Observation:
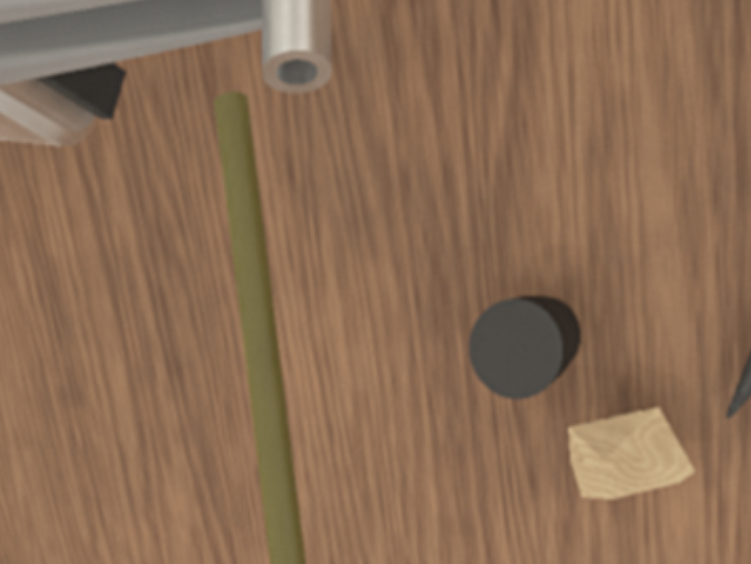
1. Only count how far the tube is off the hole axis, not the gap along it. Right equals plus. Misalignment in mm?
-10.3 mm
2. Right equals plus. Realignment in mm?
10.3 mm
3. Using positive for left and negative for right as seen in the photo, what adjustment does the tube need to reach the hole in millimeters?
-10.3 mm
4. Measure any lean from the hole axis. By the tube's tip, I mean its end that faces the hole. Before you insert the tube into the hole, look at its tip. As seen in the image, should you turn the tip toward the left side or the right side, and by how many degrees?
The right side, 7 degrees
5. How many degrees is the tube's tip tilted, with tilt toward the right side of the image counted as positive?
-7°
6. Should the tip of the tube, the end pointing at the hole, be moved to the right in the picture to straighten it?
Yes
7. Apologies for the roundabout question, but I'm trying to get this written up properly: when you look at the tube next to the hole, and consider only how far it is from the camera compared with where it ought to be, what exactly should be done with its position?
Move it farther from the camera
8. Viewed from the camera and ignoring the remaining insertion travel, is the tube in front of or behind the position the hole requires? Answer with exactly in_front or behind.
in_front
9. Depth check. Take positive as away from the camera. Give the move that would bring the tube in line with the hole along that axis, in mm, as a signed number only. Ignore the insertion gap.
+2.3
